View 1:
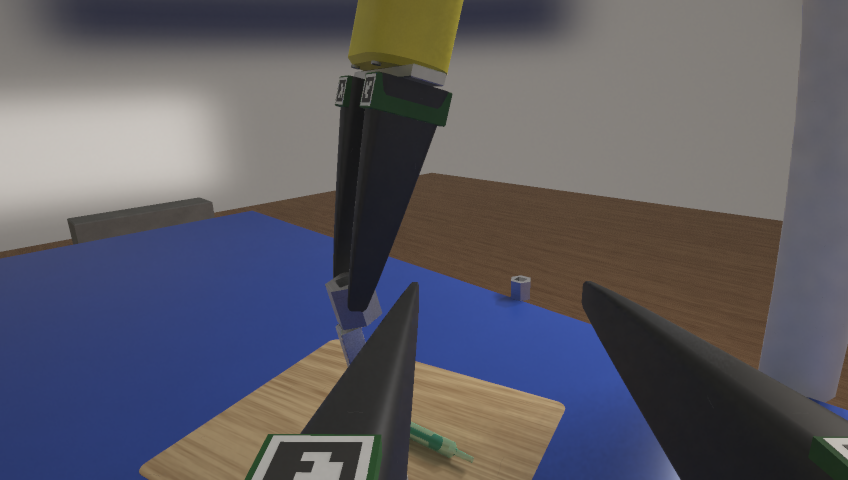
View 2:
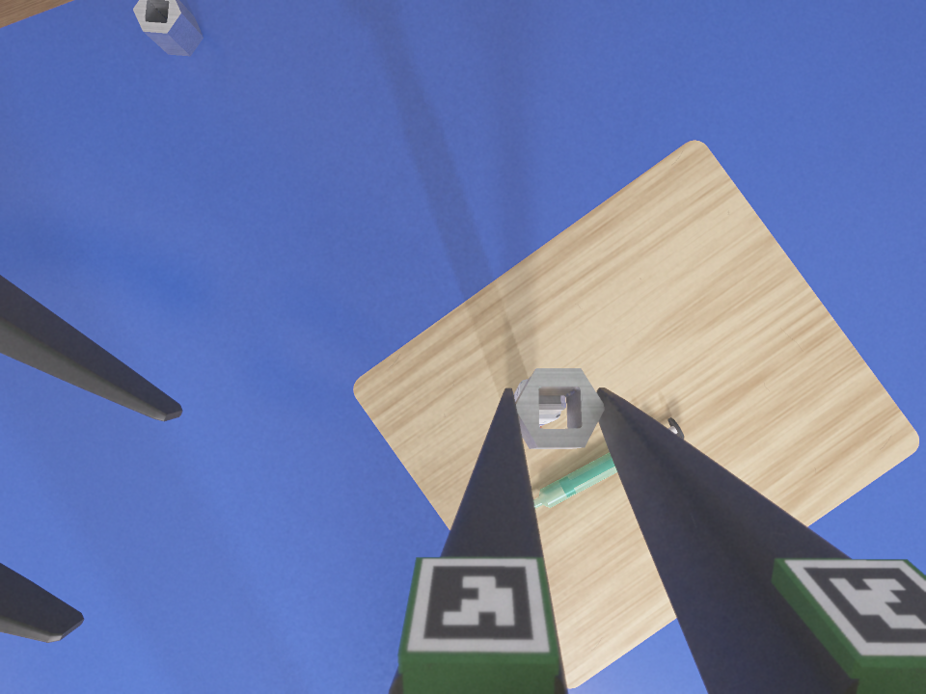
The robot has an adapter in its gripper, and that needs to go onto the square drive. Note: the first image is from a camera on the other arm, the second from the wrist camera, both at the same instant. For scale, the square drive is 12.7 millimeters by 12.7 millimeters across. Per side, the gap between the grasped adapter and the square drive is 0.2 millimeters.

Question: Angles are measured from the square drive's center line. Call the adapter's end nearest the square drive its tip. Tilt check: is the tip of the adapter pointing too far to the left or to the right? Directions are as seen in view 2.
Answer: left
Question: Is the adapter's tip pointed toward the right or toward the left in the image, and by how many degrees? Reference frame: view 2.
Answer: Toward the left, 2°
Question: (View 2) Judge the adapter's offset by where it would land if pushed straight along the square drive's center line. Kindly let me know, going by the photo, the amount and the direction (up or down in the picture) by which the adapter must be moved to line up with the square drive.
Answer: Up, 8.1 mm
